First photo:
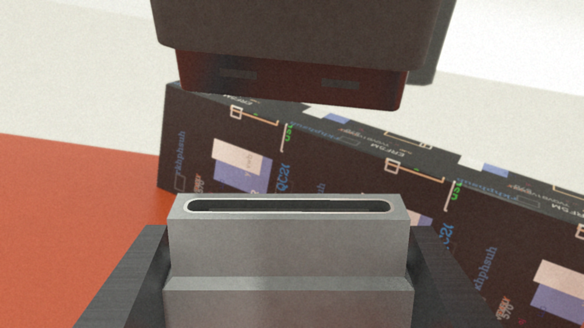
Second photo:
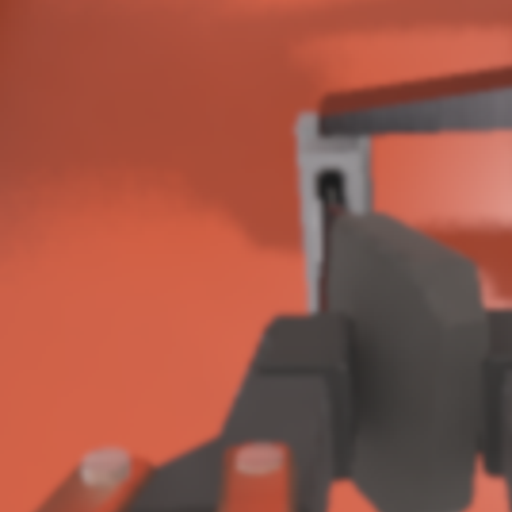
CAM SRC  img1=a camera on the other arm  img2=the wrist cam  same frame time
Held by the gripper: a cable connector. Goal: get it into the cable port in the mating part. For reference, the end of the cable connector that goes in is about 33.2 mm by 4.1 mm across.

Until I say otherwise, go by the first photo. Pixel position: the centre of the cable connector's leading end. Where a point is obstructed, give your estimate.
(289, 93)
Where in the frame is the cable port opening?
(289, 205)
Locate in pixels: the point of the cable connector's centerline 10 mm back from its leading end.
(291, 38)
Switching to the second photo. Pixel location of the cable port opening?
(335, 268)
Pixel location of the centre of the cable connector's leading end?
(328, 314)
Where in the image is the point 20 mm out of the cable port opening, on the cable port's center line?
(328, 316)
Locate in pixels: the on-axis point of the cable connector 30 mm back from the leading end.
(422, 391)
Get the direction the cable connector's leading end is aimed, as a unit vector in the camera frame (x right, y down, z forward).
[-0.42, -0.29, 0.86]
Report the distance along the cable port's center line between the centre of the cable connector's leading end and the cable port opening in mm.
19 mm
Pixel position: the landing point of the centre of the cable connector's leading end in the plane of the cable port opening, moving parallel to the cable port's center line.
(335, 268)
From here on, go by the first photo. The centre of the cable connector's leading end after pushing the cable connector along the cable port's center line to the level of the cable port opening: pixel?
(289, 205)
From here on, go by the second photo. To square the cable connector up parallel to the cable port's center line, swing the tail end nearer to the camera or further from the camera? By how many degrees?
further, 7°
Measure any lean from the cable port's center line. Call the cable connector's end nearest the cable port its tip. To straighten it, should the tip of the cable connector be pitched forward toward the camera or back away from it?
The tip should be pitched forward toward the camera.
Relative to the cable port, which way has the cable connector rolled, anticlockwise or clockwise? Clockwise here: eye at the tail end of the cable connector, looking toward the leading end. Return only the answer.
clockwise
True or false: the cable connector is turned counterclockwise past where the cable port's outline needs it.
False
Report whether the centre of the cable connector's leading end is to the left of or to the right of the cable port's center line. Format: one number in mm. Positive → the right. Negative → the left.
0
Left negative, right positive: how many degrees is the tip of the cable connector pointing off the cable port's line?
-26°
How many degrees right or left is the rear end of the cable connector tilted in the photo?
26° right.
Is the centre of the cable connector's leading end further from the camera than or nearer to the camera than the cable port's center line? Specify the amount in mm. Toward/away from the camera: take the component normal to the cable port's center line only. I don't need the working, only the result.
0 mm
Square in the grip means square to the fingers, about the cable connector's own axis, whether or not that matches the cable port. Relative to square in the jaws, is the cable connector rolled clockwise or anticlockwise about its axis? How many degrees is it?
clockwise, 6°
